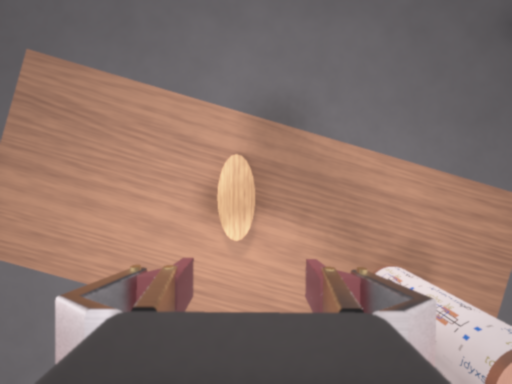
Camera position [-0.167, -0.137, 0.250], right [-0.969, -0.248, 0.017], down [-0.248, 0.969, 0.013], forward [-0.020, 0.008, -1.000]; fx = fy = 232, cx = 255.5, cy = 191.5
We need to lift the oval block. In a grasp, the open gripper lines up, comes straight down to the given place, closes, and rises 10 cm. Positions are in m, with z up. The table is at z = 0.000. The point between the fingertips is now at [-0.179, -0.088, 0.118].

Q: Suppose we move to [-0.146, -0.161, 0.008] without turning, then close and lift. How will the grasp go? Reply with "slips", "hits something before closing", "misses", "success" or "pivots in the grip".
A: success
